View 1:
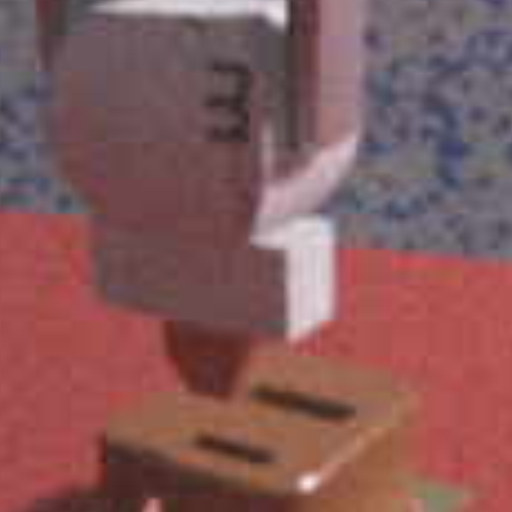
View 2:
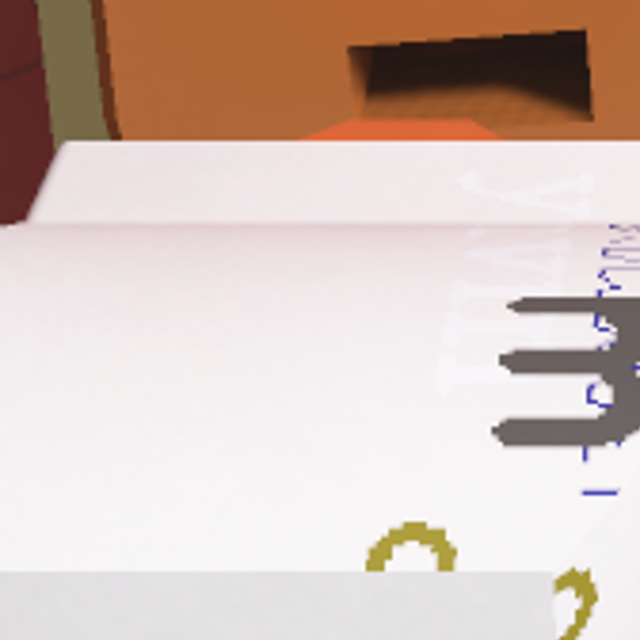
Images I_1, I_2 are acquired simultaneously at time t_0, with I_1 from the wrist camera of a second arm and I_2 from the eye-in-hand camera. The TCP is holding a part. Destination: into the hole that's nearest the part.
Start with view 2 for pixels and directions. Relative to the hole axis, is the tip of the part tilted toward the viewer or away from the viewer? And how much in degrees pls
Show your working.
If it were straight, the part would be seen about 21° from end-on
It's seen about 26° from end-on
Its back end leans 26 - 21 = 5° away from the viewer, so its tip points toward the viewer
Final answer: toward, 5°
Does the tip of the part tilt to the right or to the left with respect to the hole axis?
right
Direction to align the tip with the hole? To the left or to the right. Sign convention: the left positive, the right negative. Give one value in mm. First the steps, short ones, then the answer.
Tip at (410, 142), hole at (470, 84)
Gap along the axis ≈ 9.0 mm
Pushed straight in, it lands at (419, 93)
Its miss has a component of 49.2 px to the left
Scale that way ≈ 15.7 px/mm
Offset = 49.2 / 15.7 = 3.1 mm
Final answer: -3.1
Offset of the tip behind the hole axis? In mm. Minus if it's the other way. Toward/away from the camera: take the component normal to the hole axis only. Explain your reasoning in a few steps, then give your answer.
View 2: tip at (410, 142), hole at (470, 84)
View 1: tip at (214, 394), hole at (230, 449)
Let g be the gap along the axis, d the offset away from view 2's camera, and s the offset to the right in view 2
s ≈ -3.1 mm
In view 2 it looks 4.0 mm out along the axis: 0.33 g + 0.94 d + 0.02 s = 4.0
In view 1 it looks 8.7 mm out along the axis: 0.91 g - 0.31 d - 0.27 s = 8.7
Solving: g = 9.0 mm, d = 1.2 mm
Final answer: 1.2
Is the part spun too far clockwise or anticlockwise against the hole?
clockwise
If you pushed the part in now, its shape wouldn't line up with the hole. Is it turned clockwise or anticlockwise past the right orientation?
It's turned clockwise past it.
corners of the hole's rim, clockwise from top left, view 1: (180, 444), (199, 432), (279, 453), (262, 466)
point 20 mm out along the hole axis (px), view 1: (236, 334)
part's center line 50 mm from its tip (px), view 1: (201, 92)
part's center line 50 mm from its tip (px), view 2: (303, 587)
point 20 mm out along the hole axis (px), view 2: (455, 198)
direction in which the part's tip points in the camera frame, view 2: [0.00, -0.31, 0.95]
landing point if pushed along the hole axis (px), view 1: (211, 445)
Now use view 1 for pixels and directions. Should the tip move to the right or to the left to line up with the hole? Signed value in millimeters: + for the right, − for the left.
3.1
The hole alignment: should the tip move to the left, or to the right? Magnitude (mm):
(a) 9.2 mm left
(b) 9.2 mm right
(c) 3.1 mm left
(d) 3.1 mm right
d
